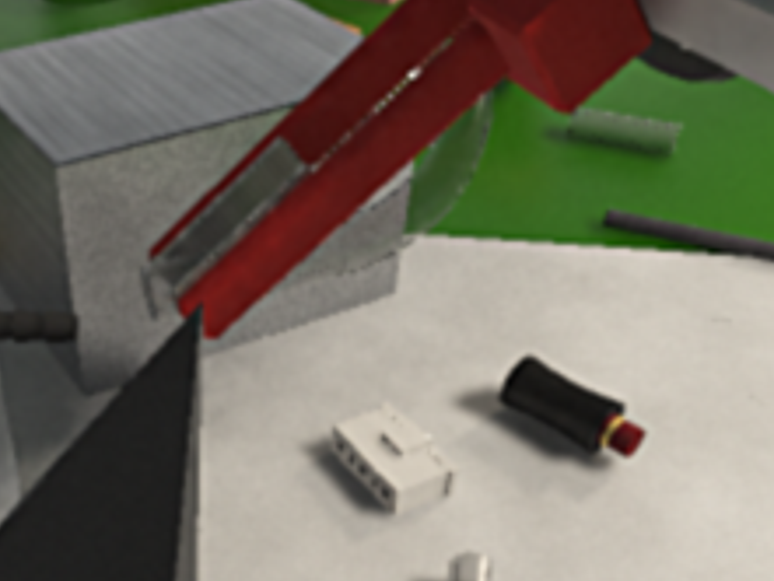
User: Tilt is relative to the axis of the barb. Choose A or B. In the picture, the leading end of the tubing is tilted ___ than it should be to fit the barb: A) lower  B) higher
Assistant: A
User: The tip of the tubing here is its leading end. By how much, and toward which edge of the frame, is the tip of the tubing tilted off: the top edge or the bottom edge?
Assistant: 14° toward the bottom edge
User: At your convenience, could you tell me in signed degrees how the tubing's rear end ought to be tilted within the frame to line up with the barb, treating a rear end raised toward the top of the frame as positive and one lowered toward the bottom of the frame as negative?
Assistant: -14°
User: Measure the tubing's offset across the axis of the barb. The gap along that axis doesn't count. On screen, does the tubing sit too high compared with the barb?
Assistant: Yes
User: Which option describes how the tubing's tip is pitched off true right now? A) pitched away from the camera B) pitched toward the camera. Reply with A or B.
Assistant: B
